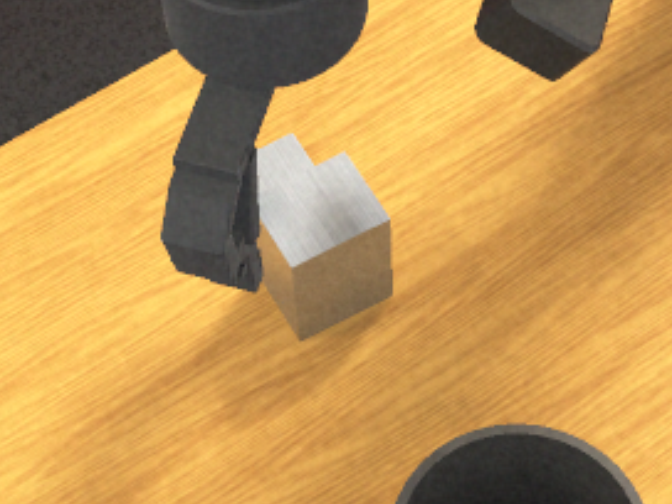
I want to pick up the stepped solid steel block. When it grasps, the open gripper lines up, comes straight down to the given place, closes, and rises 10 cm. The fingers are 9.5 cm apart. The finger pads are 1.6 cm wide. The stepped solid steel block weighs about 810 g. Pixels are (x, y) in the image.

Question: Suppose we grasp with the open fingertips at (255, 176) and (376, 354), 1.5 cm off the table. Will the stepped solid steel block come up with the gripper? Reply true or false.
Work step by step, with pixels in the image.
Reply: Way in: clear.
The fingers overlap it by 4.2 cm from their tips.
Width at the pads: 3.4 cm
Once gripped, the pads press on it head-on.
Weight: about 810 g
Center of mass: (312, 239), 0.9 cm horizontally from the middle of where it's gripped
The pads can hold that.
Answer: true
